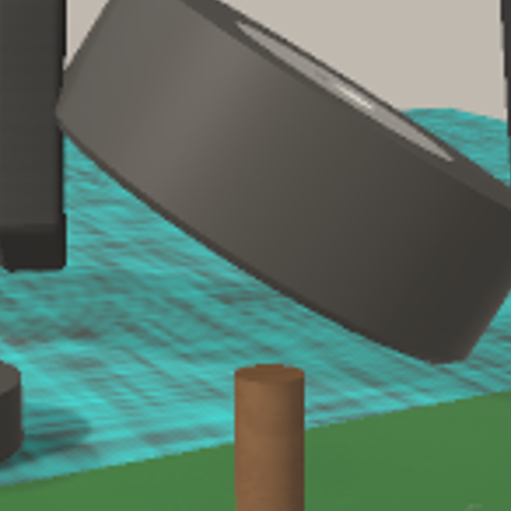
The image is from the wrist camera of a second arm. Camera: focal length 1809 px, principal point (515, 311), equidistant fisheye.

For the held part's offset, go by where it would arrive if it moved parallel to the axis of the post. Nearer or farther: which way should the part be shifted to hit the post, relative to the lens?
Nearer
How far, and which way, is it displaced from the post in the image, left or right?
1.2 mm left
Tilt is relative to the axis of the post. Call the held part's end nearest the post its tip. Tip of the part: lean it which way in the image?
Right
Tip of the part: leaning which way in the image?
Left
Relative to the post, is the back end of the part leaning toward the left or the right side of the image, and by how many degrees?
Toward the right side, 32 degrees
